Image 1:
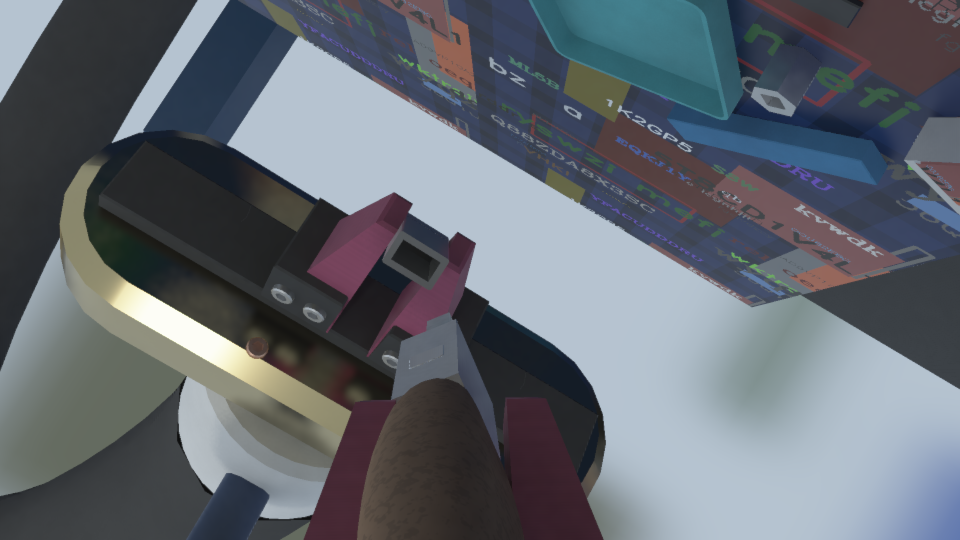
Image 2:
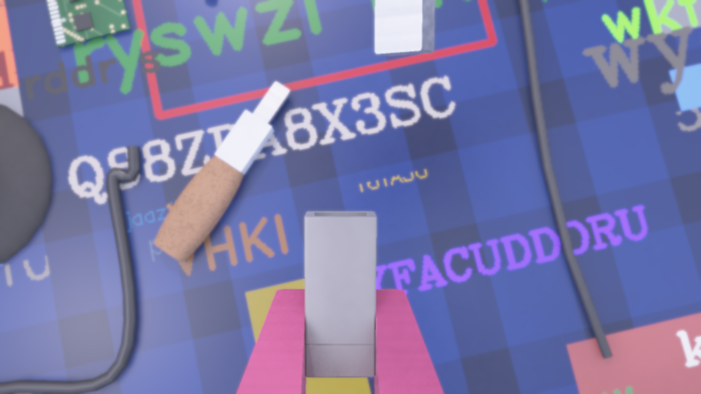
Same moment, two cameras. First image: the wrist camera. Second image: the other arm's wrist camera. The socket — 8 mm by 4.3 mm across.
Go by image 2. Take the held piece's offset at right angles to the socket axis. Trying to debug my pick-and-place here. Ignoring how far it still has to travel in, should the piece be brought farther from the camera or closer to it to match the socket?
Farther
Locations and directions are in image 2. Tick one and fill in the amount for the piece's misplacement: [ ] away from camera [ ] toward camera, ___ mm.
Toward camera, 3.0 mm
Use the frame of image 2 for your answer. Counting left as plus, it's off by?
-9.1 mm
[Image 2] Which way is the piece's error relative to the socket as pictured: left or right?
Right
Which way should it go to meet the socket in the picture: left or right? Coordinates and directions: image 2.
Left
